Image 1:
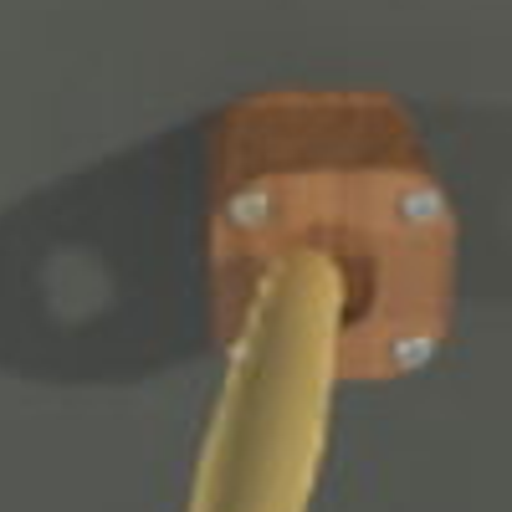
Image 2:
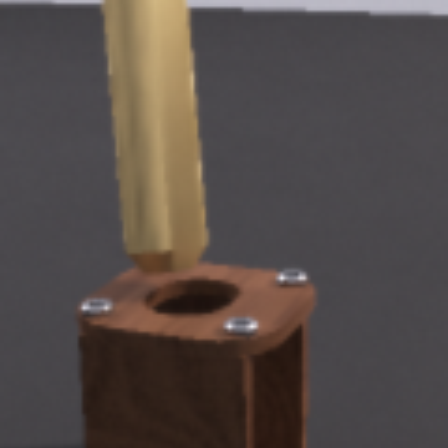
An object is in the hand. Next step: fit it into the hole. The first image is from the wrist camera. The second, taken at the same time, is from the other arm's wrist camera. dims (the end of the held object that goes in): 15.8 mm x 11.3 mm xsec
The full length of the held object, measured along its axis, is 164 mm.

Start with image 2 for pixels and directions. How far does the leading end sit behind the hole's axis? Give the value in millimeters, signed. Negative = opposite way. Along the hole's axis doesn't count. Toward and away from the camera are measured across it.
2.2
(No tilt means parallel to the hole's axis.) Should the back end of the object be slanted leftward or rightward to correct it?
It should be slanted rightward.
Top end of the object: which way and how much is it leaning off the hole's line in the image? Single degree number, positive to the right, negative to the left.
-3°
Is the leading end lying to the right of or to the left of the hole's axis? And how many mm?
left, 4.1 mm
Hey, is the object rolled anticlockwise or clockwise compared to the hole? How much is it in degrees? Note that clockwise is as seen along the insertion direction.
clockwise, 22°
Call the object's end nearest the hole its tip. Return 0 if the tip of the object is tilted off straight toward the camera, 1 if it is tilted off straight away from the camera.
0
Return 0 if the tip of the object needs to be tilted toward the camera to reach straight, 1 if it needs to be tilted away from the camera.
1
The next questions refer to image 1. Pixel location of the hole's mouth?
(326, 278)
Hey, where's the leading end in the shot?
(298, 290)
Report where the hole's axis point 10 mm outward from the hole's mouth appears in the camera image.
(333, 309)
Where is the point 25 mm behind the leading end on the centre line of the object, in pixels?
(286, 343)
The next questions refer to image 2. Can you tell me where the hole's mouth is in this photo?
(192, 296)
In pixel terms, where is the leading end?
(168, 270)
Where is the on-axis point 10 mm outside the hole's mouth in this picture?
(191, 242)
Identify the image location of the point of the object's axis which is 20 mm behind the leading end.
(158, 157)
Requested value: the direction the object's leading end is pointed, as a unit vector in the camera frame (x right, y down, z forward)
[0.08, 0.99, 0.11]
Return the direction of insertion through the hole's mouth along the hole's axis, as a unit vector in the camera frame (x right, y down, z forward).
[0.01, 0.94, 0.34]
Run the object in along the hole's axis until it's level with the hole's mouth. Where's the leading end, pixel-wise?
(169, 293)
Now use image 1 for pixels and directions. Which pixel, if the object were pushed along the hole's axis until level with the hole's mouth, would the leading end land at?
(296, 277)
